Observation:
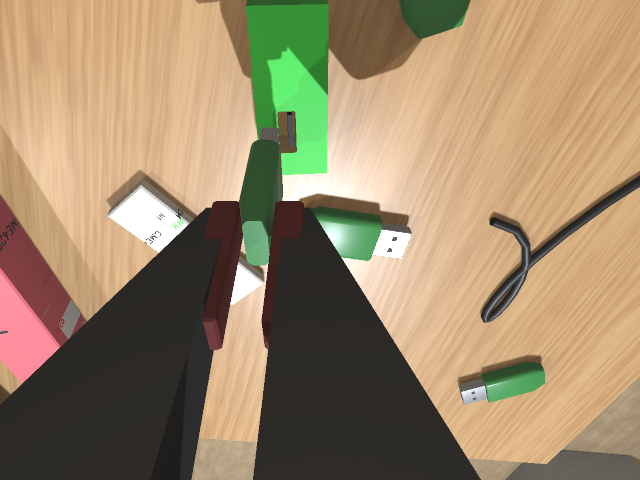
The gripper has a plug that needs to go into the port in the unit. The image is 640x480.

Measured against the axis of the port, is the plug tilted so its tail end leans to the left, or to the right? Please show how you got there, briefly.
Tip at [271, 146]
30 mm back along its center line: [261, 213]
If it were straight, that would be at [271, 205]
The difference has a component of 11.2 px to the left
At about 4.44 px/mm, that's 11.2 / 4.44 = 2.5 mm
Its tail end leans asin(2.5 / 30) = 5° that way, so its tip points to the right
So: Left
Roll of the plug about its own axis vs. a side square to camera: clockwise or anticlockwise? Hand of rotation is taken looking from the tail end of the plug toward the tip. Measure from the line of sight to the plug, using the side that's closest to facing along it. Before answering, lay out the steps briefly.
Across its tip, its midline runs from [263, 146] to [279, 146]
Square to the camera, that would run from [263, 145] to [279, 148]
So it's rolled about 12° anticlockwise
So: Anticlockwise
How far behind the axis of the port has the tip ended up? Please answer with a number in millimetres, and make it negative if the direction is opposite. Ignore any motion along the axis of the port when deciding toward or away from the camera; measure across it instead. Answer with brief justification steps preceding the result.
Tip at [271, 146], port at [287, 132]
Gap along the axis ≈ 3.6 mm
Pushed straight in, it lands at [271, 141]
Its miss has a component of 7.9 px away from the viewer
Scale that way ≈ 3.32 px/mm
Offset = 7.9 / 3.32 = 2.4 mm
So: 2.4
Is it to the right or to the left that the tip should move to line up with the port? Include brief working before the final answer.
Tip at [271, 146], port at [287, 132]
Gap along the axis ≈ 3.6 mm
Pushed straight in, it lands at [271, 141]
Its miss has a component of 16.5 px to the left
Scale that way ≈ 3.58 px/mm
Offset = 16.5 / 3.58 = 4.6 mm
So: Right
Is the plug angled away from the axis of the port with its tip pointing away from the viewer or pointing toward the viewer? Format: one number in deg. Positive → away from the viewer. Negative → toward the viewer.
-4
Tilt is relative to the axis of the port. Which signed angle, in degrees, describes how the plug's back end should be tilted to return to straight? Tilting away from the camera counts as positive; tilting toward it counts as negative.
-4°
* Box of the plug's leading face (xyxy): [261, 126, 280, 165]
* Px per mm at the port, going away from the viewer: 3.4
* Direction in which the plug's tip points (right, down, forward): [0.00, -0.66, 0.76]
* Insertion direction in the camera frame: [-0.09, -0.60, 0.80]
